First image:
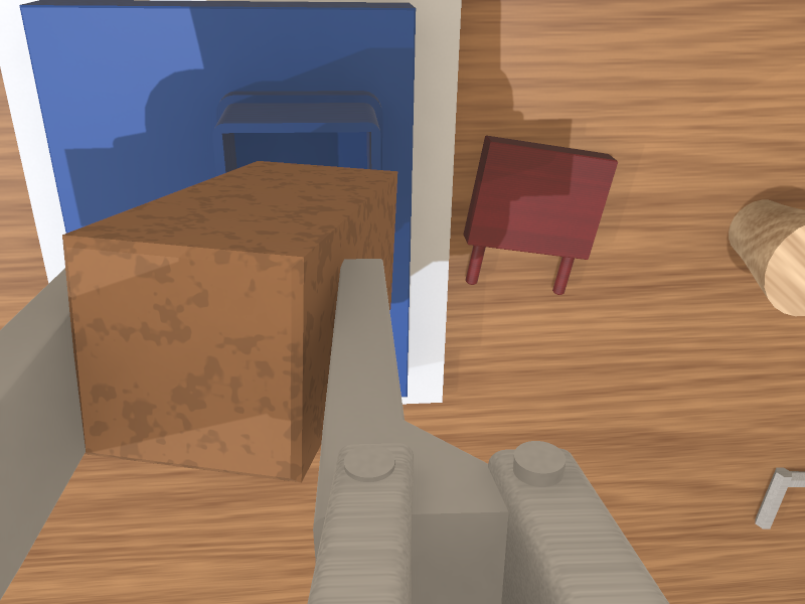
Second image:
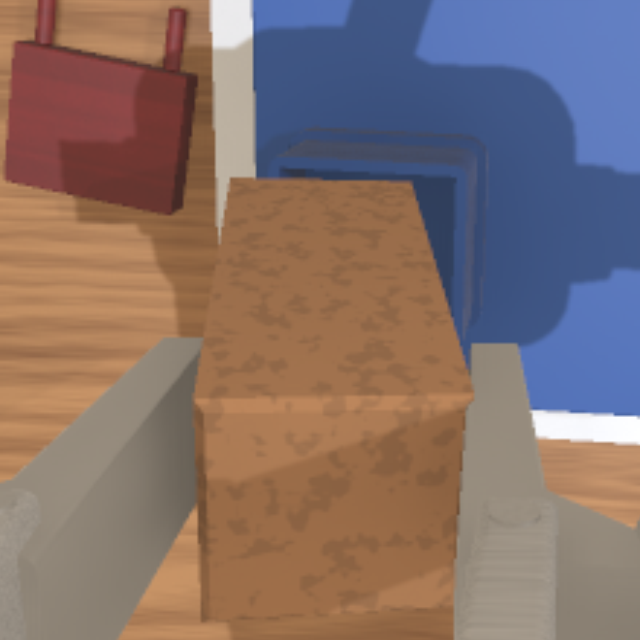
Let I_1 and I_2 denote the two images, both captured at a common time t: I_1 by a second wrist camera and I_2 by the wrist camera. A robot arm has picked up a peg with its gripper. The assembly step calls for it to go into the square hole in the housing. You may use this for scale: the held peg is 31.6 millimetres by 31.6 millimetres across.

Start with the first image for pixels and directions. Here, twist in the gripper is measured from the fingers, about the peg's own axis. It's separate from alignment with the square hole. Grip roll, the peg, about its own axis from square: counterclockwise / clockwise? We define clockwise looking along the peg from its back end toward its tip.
Clockwise
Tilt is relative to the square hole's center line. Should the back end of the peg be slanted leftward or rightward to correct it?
It should be slanted rightward.
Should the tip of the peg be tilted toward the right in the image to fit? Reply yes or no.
no
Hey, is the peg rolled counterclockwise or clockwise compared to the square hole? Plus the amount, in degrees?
1.9° clockwise
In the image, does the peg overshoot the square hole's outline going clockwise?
Yes.
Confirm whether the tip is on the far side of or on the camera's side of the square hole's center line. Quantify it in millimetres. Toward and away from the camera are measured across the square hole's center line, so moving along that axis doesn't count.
3 mm to the far side
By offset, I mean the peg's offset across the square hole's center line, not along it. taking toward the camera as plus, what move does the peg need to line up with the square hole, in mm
+3 mm
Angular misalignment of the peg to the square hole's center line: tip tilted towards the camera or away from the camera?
Away
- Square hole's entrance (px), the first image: (300, 203)
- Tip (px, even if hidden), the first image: (326, 234)
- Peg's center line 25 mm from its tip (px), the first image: (295, 263)
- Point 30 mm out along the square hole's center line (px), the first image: (296, 251)
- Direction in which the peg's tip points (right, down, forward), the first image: [0.15, -0.31, 0.94]
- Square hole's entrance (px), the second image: (366, 258)
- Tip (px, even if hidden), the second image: (320, 258)
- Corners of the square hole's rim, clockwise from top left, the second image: (279, 167), (456, 176), (450, 345), (281, 335)
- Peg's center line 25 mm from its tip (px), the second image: (323, 319)
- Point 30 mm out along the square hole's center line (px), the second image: (334, 303)
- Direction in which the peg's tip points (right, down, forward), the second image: [-0.18, -0.41, 0.90]
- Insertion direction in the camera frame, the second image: [0.06, -0.26, 0.96]
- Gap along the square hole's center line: 13 mm
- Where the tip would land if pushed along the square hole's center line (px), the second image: (335, 241)
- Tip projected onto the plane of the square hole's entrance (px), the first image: (326, 214)
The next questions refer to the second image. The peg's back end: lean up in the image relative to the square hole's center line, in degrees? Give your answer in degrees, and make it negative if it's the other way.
-9.0
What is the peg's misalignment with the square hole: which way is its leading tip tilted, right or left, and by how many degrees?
Left, 13.6 degrees
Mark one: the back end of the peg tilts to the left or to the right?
right
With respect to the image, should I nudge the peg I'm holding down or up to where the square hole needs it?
down
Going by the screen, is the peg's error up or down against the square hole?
The error is up on the screen.
